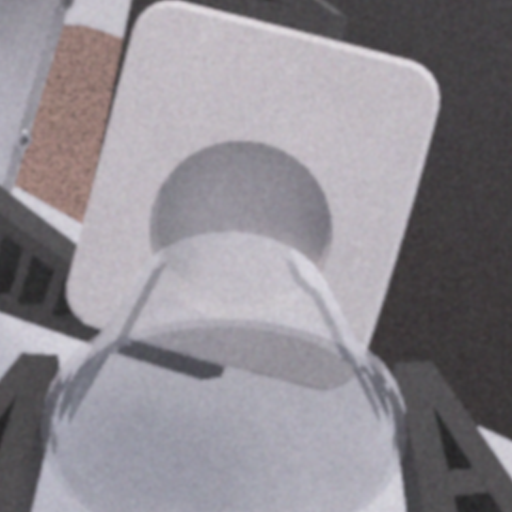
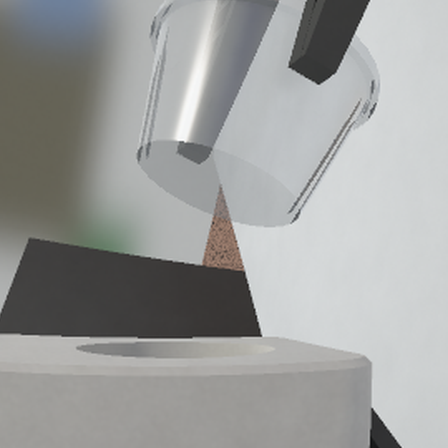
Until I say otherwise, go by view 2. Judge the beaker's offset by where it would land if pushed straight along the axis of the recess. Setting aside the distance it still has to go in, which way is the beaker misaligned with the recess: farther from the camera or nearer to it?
Farther
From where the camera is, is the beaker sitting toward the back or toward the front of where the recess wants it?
back
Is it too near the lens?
No
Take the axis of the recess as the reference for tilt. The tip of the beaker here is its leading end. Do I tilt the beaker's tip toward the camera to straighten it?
No.
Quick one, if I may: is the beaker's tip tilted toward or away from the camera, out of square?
Toward
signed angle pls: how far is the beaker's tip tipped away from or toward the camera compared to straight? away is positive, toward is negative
-13°
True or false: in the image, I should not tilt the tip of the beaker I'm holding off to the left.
True
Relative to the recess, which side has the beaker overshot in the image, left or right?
Right
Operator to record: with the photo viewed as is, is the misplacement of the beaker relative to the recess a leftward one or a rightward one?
Rightward
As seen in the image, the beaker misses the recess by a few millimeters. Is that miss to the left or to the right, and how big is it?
To the right, 5.7 mm
